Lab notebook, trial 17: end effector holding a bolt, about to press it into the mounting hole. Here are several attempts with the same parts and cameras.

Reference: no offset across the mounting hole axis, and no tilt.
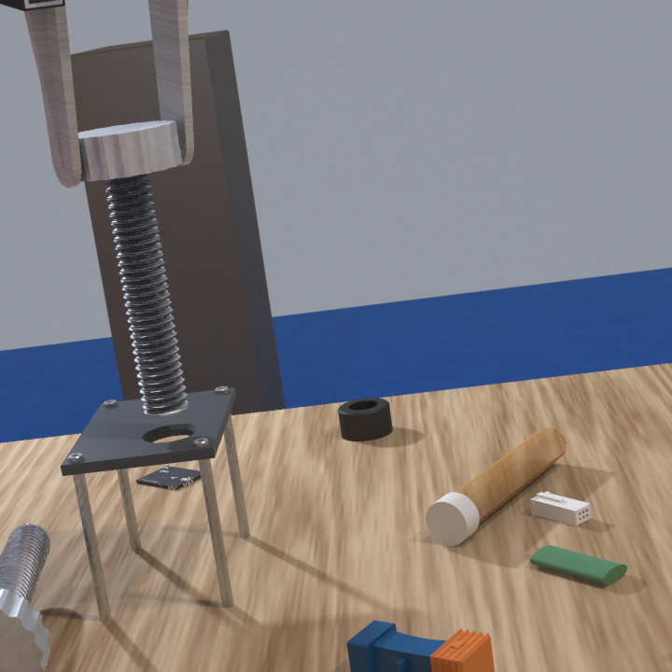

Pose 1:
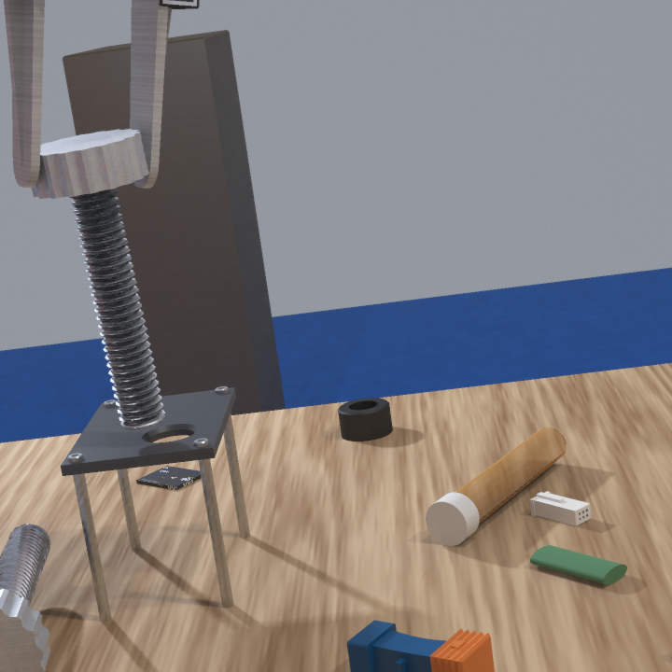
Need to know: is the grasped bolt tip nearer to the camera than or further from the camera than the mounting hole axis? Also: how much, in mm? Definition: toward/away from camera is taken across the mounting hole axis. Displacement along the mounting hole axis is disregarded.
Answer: 4.0 mm nearer
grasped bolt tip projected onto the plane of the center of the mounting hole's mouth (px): (146, 439)
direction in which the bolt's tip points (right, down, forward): [0.16, 0.94, 0.29]
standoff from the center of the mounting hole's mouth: 8.3 mm

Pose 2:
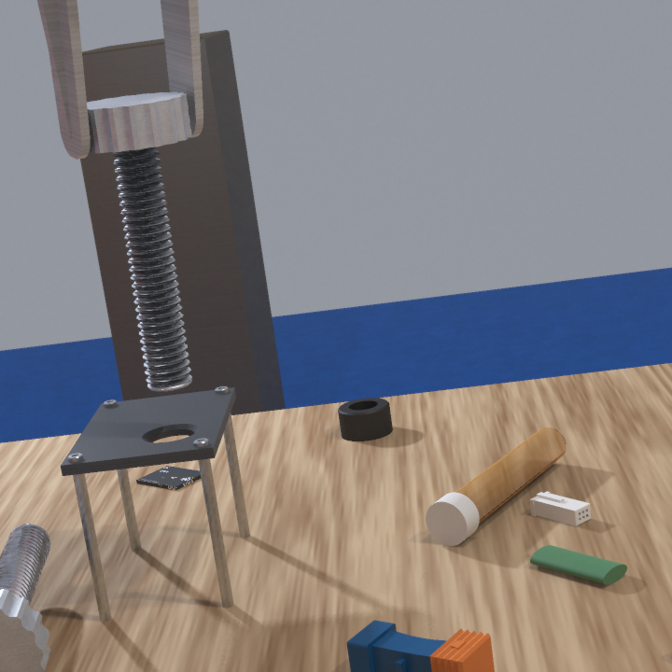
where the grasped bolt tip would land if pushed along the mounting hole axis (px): (178, 431)
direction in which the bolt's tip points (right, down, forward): [0.11, 0.96, 0.27]
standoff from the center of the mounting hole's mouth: 21.6 mm

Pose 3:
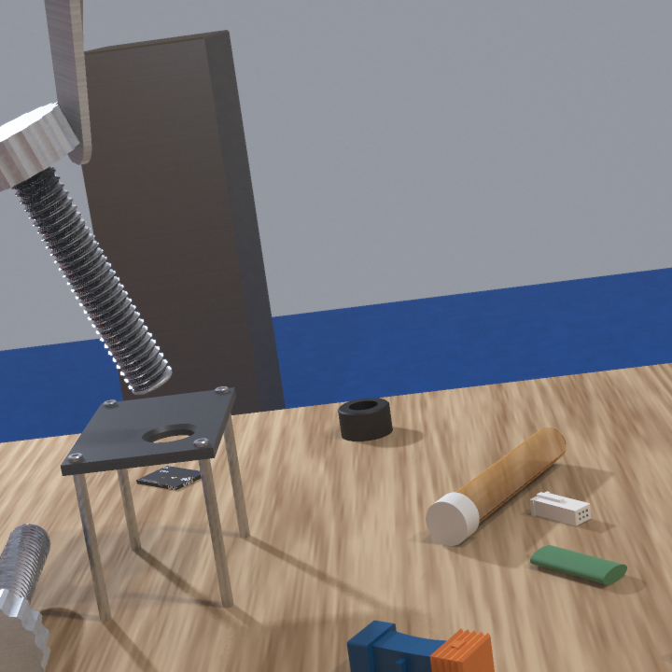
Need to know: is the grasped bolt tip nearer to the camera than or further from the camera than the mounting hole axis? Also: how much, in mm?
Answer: 3.1 mm nearer
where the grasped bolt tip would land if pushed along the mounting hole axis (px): (162, 436)
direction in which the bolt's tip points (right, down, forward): [0.44, 0.83, 0.34]
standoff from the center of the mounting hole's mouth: 24.3 mm

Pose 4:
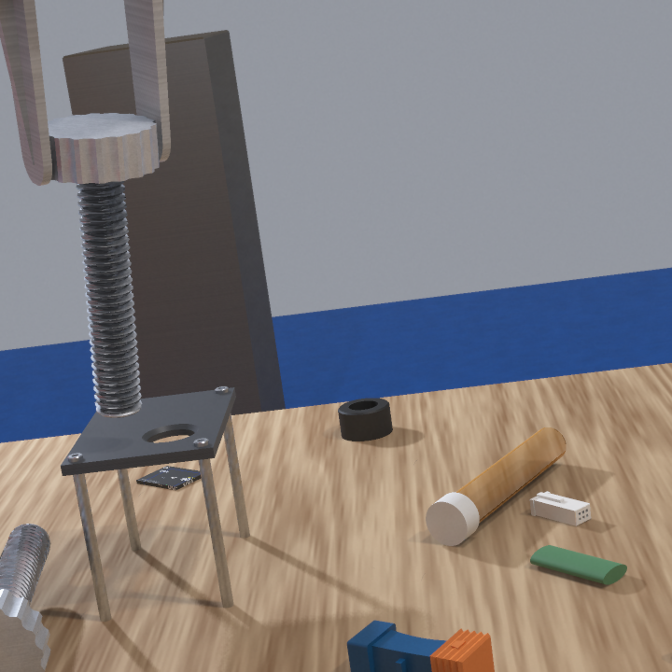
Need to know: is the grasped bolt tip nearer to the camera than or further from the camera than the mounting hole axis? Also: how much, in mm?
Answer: 7.2 mm nearer
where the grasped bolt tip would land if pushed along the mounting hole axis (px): (125, 446)
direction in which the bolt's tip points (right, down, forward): [0.02, 0.93, 0.36]
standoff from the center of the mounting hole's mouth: 16.5 mm
